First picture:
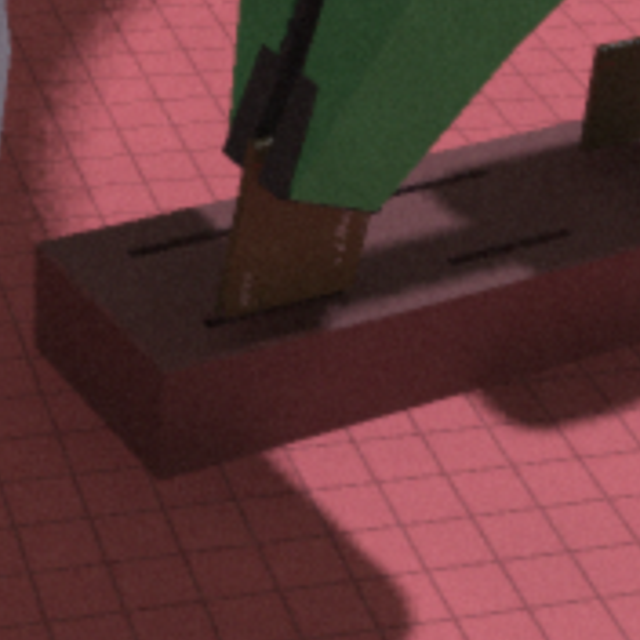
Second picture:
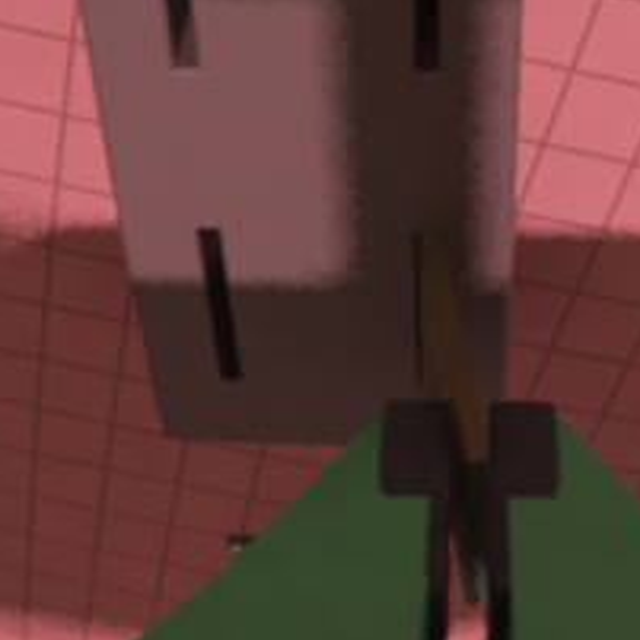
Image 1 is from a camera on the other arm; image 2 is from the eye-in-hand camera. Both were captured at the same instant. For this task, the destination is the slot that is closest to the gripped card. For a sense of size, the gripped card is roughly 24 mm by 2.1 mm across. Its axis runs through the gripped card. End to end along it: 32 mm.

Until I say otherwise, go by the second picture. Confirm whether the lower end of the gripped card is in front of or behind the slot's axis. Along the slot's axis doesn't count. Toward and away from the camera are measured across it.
In front
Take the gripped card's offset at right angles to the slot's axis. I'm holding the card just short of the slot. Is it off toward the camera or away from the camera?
It's off toward the camera.
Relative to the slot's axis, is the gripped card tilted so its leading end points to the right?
No
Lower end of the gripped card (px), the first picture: (284, 300)
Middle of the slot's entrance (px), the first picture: (273, 305)
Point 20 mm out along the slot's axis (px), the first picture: (282, 190)
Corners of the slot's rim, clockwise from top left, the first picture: (200, 318), (335, 284), (343, 292), (208, 326)
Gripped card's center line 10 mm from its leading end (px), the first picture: (295, 249)
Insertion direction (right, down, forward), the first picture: [-0.06, 0.82, 0.57]
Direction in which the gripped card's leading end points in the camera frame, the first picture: [-0.17, 0.72, 0.68]
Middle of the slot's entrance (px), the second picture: (429, 315)
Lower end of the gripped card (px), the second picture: (429, 306)
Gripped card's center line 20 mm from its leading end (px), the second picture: (458, 443)
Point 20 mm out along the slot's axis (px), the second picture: (423, 455)
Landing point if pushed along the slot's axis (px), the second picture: (429, 303)
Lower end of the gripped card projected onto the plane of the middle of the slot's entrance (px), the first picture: (284, 302)
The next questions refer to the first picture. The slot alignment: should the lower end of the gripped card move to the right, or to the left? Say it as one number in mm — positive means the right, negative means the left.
-1.7
